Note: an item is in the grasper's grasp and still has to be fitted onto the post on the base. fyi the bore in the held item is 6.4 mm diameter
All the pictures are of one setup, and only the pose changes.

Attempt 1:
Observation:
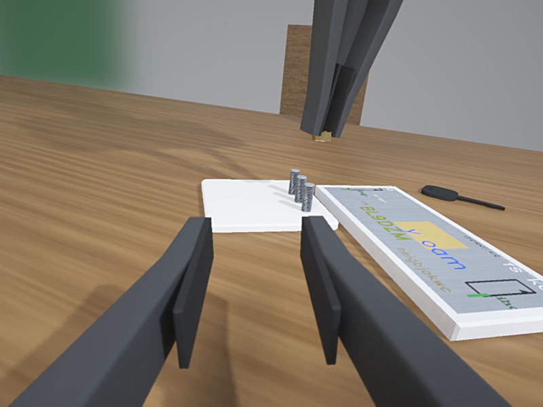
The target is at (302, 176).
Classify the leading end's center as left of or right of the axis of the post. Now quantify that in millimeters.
right, 8.2 mm

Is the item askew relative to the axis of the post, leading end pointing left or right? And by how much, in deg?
right, 4°

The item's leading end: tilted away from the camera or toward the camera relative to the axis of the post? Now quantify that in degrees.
toward, 4°

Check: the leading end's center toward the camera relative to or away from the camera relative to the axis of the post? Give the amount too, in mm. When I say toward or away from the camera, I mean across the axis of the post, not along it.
away, 7.4 mm
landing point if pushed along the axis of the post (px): (316, 174)
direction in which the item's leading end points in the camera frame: [-0.03, 0.96, 0.28]

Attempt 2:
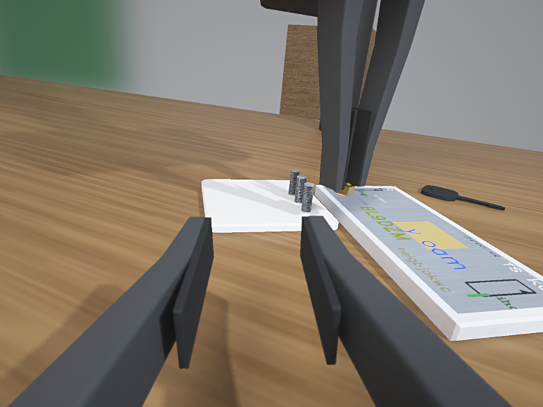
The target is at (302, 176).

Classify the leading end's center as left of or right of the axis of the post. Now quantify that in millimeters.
right, 23.1 mm

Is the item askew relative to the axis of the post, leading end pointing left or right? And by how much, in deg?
left, 5°

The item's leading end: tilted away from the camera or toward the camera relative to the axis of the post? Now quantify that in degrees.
toward, 3°

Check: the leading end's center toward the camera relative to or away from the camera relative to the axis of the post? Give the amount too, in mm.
toward, 21.6 mm
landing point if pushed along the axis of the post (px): (342, 193)
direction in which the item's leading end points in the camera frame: [-0.19, 0.93, 0.33]

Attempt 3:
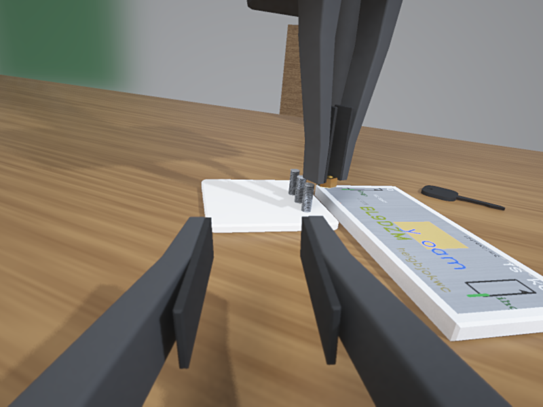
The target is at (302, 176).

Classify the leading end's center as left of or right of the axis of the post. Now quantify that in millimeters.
right, 14.2 mm

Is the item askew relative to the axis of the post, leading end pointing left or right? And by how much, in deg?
right, 3°

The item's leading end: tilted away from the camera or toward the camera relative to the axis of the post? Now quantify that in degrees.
toward, 4°

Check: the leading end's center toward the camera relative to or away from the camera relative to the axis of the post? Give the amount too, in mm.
toward, 14.1 mm
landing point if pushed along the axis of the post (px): (326, 187)
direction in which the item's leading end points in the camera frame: [-0.04, 0.96, 0.28]

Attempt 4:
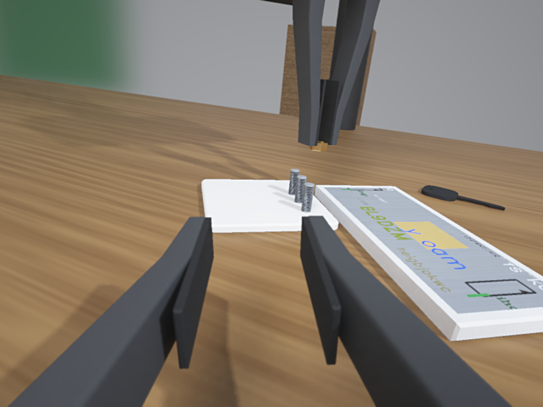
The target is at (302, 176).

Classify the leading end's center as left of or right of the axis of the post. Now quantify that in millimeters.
right, 7.4 mm

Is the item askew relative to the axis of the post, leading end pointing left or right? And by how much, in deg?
0°

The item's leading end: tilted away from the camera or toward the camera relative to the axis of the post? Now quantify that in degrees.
toward, 3°

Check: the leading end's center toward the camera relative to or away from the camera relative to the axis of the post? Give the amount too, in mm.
away, 23.4 mm
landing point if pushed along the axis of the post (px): (315, 168)
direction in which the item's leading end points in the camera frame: [-0.09, 0.95, 0.31]

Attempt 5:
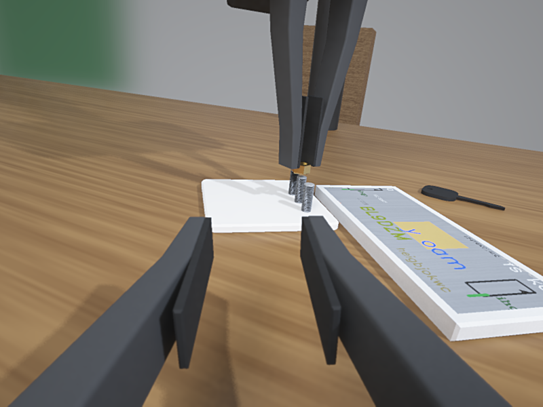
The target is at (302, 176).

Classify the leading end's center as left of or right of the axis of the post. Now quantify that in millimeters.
left, 1.3 mm

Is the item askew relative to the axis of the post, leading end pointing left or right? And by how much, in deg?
0°

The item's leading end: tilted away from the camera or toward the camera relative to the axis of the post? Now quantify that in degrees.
away, 1°

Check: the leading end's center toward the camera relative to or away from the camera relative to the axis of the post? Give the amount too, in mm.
toward, 1.1 mm
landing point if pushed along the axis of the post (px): (299, 176)
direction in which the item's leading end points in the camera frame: [-0.08, 0.92, 0.37]

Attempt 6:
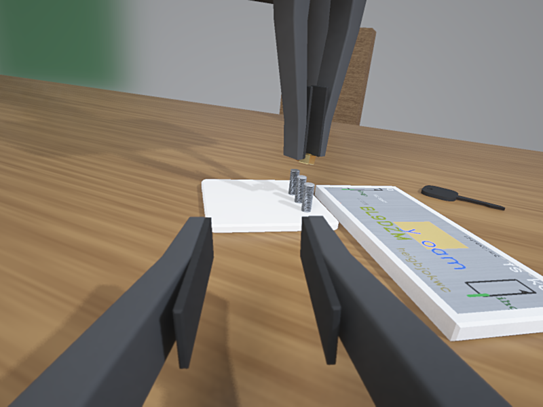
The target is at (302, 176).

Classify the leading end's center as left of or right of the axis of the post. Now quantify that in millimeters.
right, 0.5 mm

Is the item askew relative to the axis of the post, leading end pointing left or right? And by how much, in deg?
left, 6°

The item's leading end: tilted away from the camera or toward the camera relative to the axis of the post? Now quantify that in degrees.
toward, 7°

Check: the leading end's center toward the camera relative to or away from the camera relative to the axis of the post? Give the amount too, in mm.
away, 1.1 mm
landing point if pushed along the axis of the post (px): (302, 176)
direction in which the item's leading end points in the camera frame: [-0.21, 0.95, 0.25]

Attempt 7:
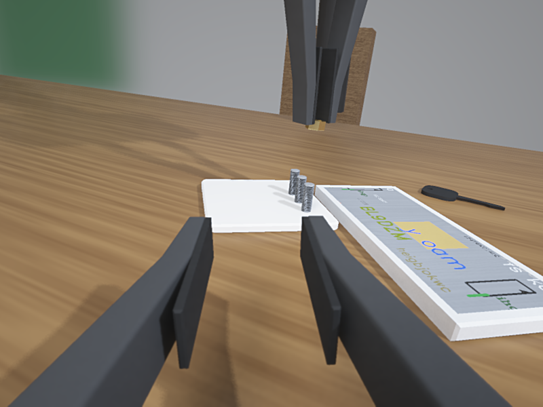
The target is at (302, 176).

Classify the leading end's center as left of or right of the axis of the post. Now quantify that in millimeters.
right, 3.6 mm

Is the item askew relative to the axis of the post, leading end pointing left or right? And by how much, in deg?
left, 3°

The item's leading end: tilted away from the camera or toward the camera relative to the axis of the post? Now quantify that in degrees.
toward, 2°

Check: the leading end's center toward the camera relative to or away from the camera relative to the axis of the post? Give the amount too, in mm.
away, 3.3 mm
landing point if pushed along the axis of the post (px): (308, 175)
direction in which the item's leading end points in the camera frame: [-0.14, 0.94, 0.32]

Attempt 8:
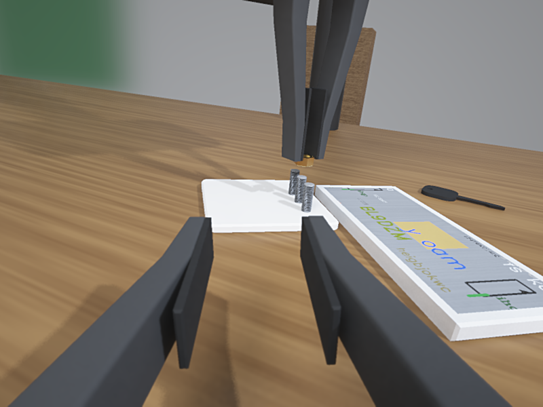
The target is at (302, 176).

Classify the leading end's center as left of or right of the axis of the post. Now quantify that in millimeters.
0.0 mm

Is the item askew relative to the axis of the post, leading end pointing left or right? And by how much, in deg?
0°

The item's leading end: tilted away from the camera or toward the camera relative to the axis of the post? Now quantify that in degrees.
0°

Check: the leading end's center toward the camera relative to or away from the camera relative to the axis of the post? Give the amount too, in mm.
0.0 mm
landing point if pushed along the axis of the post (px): (302, 176)
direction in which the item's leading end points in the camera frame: [-0.09, 0.93, 0.36]
